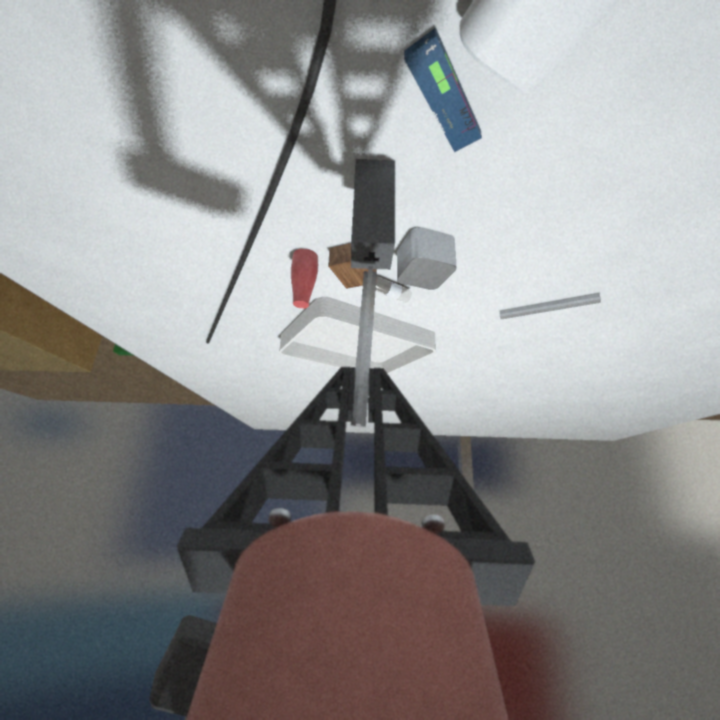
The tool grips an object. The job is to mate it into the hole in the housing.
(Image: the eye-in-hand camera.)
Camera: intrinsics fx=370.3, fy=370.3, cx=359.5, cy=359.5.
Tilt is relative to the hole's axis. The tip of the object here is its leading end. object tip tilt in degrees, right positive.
2
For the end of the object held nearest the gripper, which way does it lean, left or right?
left
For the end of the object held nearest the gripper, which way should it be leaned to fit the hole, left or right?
right
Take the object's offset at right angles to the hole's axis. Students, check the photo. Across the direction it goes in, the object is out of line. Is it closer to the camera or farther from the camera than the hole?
Farther
